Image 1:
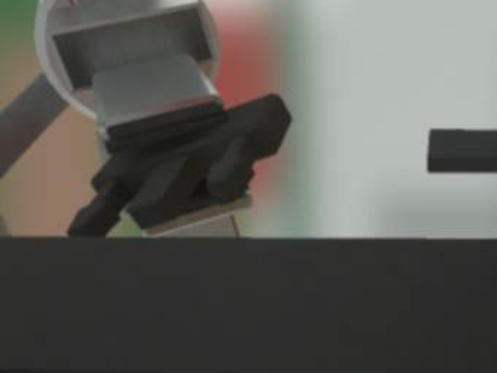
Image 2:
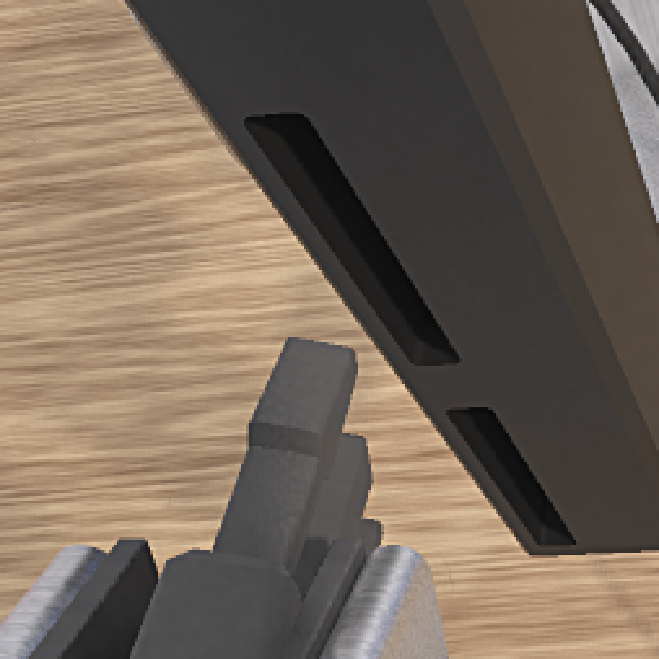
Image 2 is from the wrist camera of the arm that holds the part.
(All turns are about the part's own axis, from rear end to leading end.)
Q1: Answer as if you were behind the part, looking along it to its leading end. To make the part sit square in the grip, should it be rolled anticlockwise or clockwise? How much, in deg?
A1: 12.8 deg anticlockwise
